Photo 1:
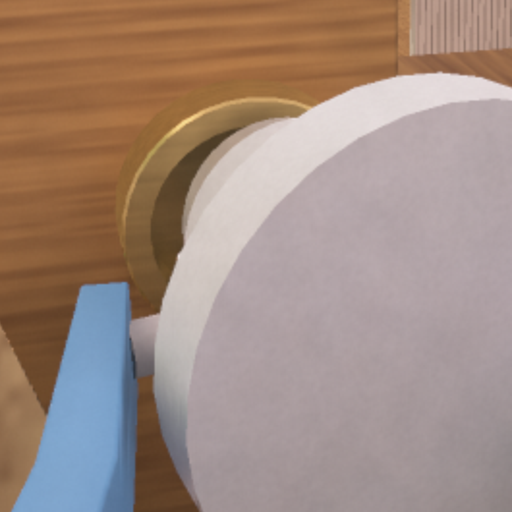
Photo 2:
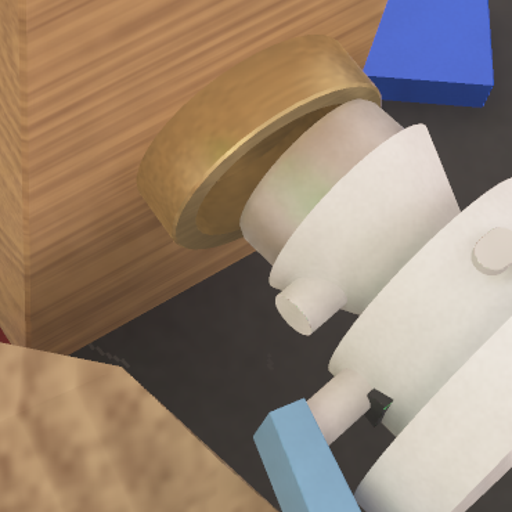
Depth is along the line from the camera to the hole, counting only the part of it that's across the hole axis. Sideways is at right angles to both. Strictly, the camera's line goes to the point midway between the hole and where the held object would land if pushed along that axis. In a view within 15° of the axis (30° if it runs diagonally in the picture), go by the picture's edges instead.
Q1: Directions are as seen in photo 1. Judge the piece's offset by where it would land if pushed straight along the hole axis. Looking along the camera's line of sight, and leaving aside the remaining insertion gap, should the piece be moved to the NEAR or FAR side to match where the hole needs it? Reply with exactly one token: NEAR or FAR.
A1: FAR
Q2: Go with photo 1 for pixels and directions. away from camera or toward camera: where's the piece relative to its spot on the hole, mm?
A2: toward camera, 2 mm
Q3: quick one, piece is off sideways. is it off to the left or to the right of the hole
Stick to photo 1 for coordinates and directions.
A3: to the right
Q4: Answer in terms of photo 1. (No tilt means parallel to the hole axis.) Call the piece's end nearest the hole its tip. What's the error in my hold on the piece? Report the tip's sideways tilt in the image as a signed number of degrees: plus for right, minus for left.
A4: -9°
